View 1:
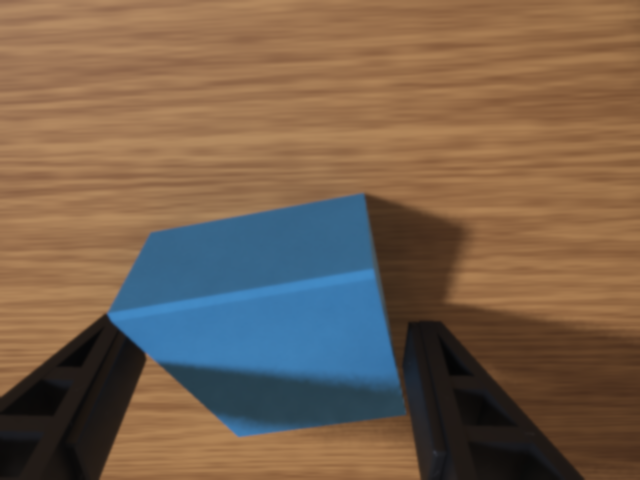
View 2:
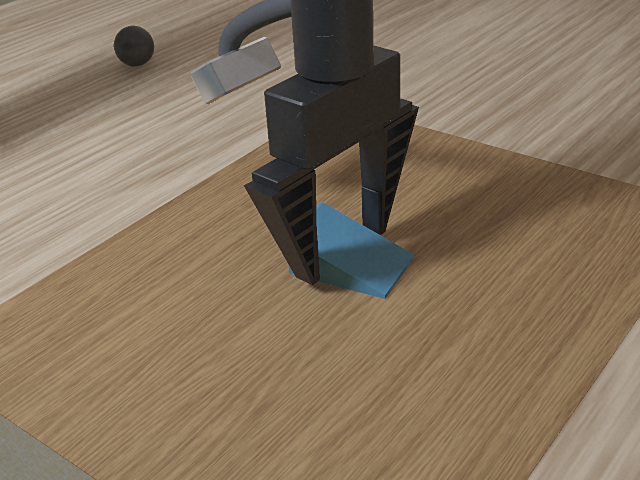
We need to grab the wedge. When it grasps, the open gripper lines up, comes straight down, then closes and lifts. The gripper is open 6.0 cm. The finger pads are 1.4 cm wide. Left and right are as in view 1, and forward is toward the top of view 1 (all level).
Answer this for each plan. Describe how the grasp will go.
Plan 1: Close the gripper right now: It's held firmly, and lifts cleanly.
